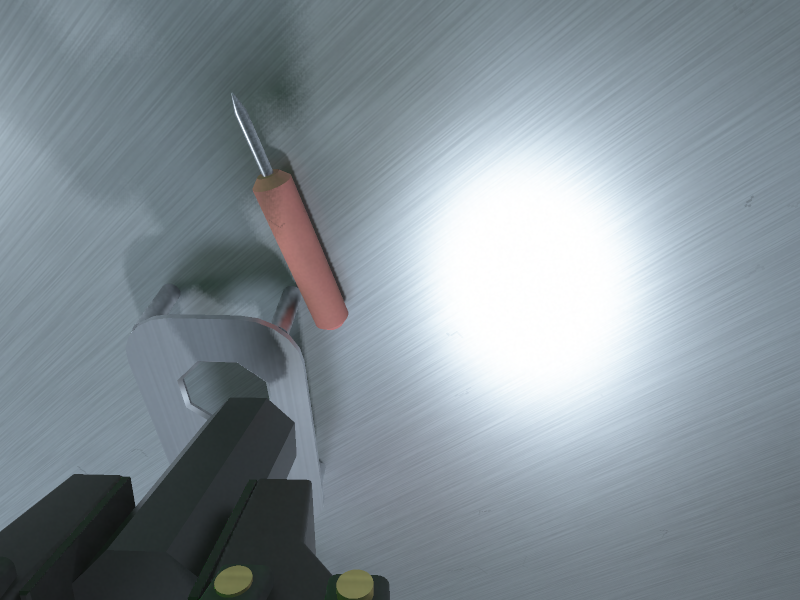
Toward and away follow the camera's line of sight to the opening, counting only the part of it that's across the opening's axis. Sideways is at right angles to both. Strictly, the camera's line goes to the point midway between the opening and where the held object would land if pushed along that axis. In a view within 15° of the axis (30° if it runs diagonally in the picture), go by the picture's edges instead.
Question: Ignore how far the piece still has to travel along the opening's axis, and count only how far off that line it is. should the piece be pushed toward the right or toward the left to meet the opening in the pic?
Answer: toward the left
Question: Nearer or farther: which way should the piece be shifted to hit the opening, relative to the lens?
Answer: Farther
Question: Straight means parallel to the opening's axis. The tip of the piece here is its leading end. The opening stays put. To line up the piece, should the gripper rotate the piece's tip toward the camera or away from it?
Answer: Rotate the tip 18° toward the camera.
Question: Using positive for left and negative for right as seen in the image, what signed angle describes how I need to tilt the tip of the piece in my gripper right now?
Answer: 8°
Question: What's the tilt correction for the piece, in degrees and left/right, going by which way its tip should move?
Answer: 8° left
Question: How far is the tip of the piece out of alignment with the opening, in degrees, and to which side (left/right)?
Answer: 8 degrees, right
